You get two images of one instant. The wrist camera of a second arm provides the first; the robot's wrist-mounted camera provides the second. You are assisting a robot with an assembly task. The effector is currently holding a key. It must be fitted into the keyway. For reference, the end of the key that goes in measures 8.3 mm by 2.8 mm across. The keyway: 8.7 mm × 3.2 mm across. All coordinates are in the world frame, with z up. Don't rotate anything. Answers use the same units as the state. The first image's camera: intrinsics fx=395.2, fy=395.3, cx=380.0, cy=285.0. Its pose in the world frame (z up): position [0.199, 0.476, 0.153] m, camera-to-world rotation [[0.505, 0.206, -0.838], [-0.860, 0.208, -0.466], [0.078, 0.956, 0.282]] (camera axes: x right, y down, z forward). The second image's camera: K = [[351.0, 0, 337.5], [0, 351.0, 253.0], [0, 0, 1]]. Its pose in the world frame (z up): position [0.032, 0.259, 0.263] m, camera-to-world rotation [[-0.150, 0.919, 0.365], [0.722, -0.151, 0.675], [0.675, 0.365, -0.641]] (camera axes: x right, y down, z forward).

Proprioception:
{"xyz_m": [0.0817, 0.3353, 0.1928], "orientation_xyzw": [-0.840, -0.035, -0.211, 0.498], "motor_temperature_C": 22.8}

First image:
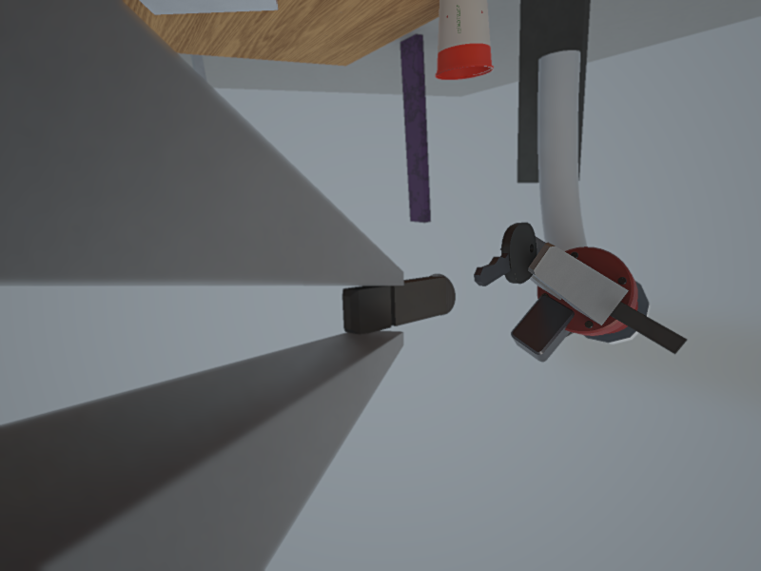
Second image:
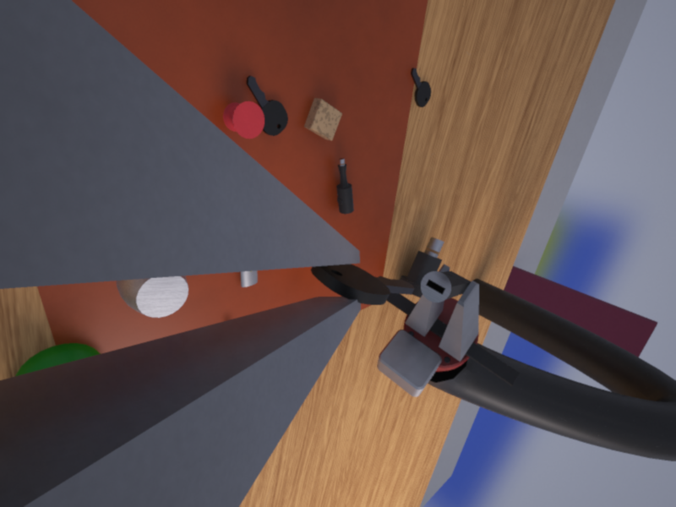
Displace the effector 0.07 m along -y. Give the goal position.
[0.0817, 0.2653, 0.1928]
